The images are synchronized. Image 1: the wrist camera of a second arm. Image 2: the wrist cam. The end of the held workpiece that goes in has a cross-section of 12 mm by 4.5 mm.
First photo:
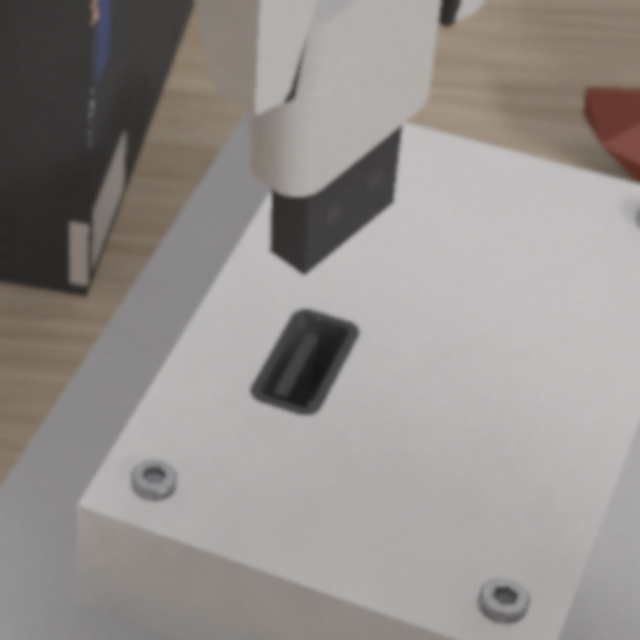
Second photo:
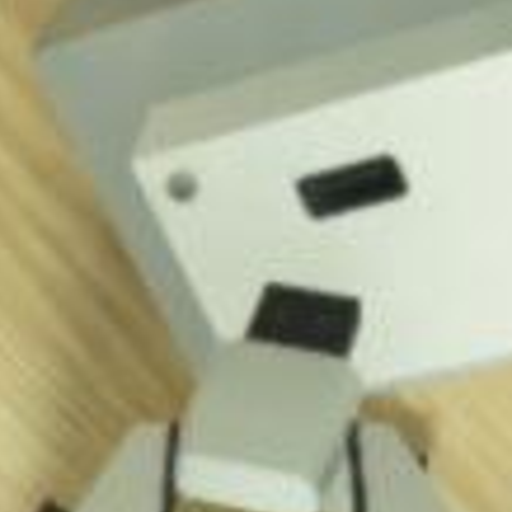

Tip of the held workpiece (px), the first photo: (331, 227)
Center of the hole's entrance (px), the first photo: (305, 361)
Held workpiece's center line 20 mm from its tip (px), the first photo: (344, 60)
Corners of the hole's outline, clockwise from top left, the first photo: (303, 314), (351, 329), (308, 409), (258, 393)
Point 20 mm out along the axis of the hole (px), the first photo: (329, 206)
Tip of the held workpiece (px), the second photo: (313, 302)
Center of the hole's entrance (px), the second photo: (351, 187)
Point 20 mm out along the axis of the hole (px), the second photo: (341, 278)
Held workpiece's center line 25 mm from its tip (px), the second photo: (257, 452)
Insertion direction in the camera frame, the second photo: [0.12, -0.42, 0.90]
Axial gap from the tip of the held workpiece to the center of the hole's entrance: 21.1 mm
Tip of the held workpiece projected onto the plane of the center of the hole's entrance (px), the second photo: (327, 204)
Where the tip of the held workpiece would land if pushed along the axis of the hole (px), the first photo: (306, 391)

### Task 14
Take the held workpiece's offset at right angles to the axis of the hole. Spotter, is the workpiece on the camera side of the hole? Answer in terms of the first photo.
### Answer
Yes

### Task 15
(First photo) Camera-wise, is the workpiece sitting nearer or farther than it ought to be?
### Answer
nearer

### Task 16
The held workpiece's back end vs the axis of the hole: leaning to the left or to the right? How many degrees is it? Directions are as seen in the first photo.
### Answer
Left, 3 degrees

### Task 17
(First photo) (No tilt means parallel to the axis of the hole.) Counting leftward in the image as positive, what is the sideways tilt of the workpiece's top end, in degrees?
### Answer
3°

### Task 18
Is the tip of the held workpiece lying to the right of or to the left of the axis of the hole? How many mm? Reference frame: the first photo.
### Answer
Right, 0.5 mm

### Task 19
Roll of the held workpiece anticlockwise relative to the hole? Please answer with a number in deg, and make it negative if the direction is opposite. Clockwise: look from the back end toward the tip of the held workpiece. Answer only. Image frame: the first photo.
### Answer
-22

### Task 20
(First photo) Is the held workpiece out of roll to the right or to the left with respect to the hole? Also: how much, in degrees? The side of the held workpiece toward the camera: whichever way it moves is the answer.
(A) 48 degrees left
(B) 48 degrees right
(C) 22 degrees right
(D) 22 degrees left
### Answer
D

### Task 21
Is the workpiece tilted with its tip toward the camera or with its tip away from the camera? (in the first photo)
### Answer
It's tilted 9° with its tip away from the camera.
